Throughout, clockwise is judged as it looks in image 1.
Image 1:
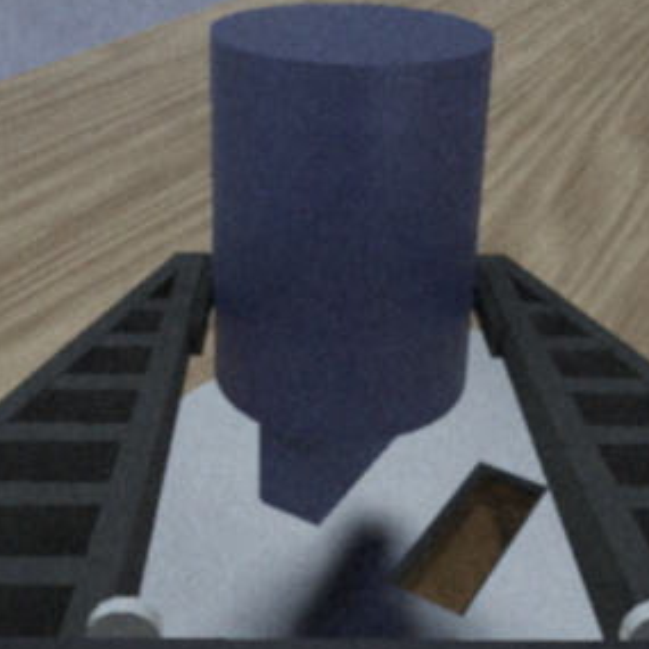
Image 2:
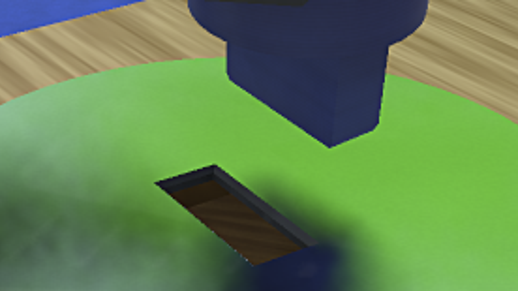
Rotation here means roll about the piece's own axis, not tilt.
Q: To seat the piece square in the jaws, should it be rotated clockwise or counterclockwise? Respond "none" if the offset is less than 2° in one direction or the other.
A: counterclockwise
